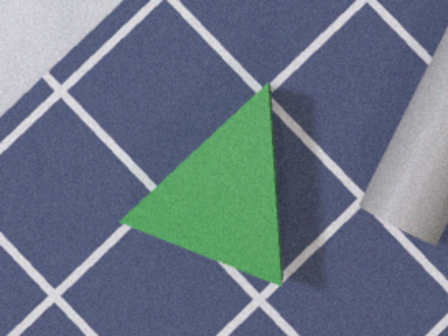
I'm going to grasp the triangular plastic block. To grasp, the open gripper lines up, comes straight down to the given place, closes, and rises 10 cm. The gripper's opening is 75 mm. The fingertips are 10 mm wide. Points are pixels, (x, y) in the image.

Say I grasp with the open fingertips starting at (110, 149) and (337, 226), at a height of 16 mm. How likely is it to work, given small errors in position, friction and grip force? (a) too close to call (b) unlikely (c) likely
a
